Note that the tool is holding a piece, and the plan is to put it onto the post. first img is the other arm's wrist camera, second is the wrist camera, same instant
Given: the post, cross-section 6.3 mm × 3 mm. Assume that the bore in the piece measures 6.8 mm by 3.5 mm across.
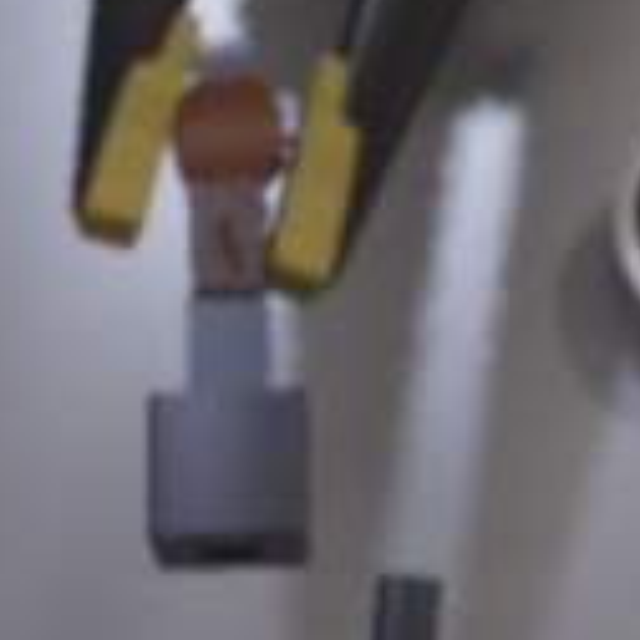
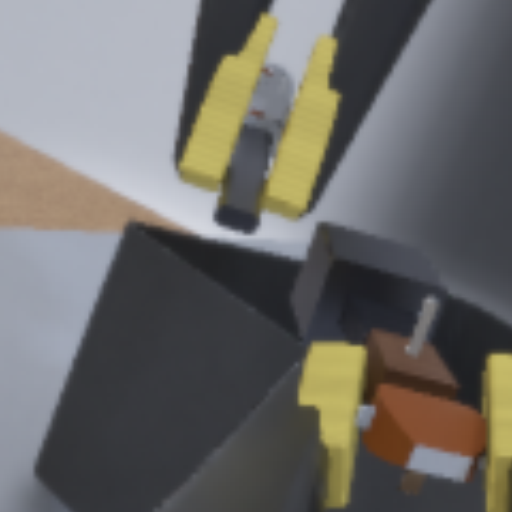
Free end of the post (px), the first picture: [410, 579]
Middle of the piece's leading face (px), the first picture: [231, 553]
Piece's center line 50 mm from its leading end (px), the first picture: [227, 109]
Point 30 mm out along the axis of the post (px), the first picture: [436, 297]
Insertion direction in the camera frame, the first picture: [-0.09, 0.97, -0.21]
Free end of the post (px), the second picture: [236, 220]
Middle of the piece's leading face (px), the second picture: [357, 276]
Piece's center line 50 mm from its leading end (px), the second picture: [433, 448]
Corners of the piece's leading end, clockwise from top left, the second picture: [318, 218], [426, 250], [395, 331], [288, 302]
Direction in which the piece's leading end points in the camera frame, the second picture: [-0.22, -0.36, 0.91]
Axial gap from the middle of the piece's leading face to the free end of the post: 1.4 mm
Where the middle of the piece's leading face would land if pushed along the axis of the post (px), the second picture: [357, 272]
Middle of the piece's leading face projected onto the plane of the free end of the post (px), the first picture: [229, 567]
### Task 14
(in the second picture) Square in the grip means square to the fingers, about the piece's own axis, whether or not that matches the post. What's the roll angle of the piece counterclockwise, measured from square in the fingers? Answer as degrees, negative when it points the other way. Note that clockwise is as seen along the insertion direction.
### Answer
-17
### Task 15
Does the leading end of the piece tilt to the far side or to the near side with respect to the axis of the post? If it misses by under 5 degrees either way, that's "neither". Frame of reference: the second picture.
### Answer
neither
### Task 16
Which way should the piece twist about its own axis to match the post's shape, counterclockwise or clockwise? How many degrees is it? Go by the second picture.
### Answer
Counterclockwise, 1 degree
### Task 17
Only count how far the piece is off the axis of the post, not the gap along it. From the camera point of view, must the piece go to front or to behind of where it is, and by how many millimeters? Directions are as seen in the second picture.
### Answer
To front, 6.3 mm
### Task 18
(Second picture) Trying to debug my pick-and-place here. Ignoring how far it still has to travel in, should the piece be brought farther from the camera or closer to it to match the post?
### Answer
Closer
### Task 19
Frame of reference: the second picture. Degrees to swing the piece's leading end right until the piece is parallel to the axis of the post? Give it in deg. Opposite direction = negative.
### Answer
8
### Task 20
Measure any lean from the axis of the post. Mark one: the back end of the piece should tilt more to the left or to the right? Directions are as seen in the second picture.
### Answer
left
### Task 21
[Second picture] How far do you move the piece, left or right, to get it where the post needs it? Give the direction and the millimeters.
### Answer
16.4 mm left
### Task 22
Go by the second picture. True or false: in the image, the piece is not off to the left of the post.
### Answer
True
